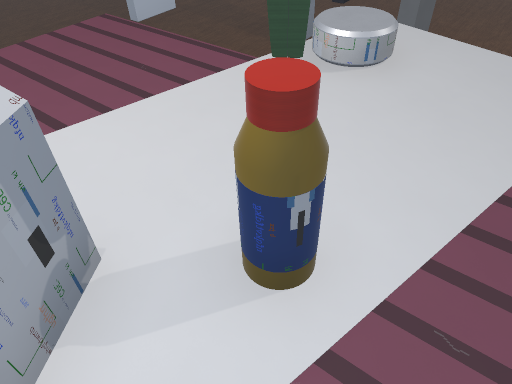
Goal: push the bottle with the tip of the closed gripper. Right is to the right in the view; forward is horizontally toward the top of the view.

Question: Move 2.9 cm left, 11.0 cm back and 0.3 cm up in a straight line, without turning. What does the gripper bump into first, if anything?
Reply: The bottle
